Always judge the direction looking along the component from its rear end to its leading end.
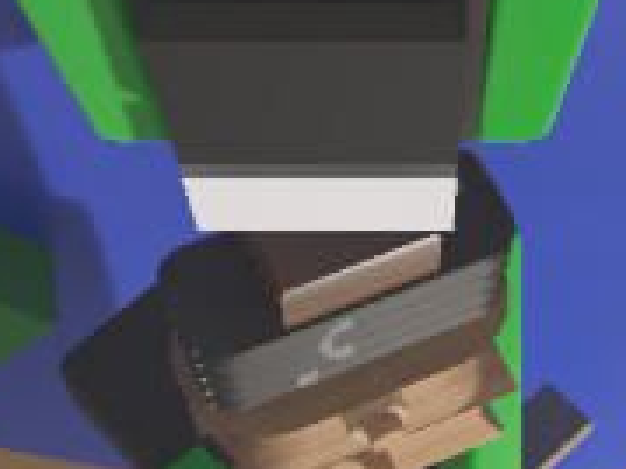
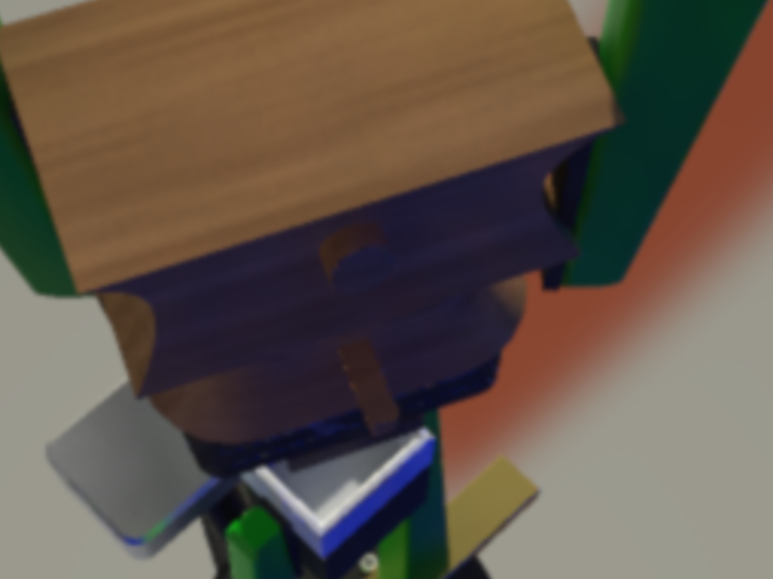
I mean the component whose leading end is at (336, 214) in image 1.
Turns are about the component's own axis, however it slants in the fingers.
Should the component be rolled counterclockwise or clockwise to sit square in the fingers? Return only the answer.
clockwise
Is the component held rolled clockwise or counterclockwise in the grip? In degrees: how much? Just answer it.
19 degrees counterclockwise
